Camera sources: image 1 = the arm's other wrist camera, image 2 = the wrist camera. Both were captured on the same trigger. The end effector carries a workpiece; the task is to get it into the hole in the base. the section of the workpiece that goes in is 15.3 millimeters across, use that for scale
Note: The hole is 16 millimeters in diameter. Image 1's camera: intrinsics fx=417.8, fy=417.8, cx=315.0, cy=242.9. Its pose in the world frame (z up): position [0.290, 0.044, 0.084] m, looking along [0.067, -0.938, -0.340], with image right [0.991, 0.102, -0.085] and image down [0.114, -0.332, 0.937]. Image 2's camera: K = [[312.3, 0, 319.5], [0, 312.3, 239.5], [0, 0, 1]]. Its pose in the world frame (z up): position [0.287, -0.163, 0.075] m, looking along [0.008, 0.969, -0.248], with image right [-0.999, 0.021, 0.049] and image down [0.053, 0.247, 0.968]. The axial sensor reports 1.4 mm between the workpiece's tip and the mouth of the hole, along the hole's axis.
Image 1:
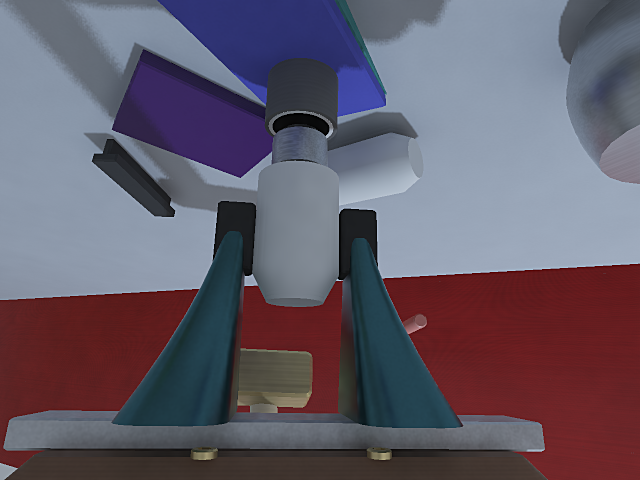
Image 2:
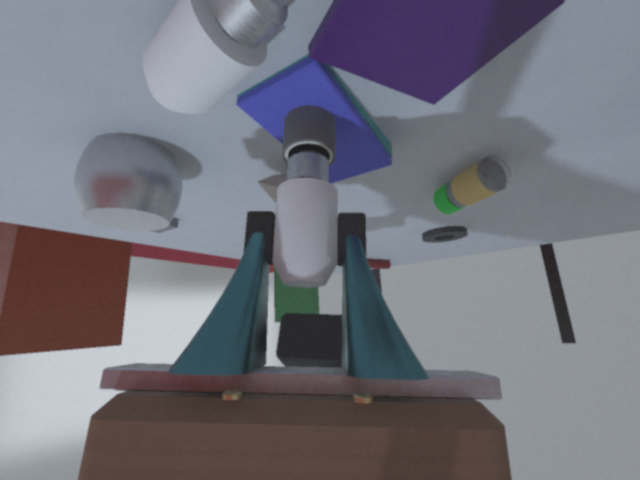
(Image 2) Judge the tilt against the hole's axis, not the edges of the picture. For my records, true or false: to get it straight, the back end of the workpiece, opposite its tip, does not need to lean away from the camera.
True
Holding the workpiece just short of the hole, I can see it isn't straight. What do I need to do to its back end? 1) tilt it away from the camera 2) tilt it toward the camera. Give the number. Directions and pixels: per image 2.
2
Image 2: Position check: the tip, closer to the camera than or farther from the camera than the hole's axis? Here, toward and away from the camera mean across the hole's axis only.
Closer
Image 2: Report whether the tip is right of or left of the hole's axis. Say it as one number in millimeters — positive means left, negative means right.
0.0
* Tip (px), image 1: (300, 134)
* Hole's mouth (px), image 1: (301, 128)
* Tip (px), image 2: (308, 158)
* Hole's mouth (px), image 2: (309, 156)
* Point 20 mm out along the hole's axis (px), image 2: (307, 203)
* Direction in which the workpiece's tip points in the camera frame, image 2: [0.02, -0.96, 0.29]
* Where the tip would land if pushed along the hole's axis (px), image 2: (308, 155)
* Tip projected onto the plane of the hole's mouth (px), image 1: (300, 130)
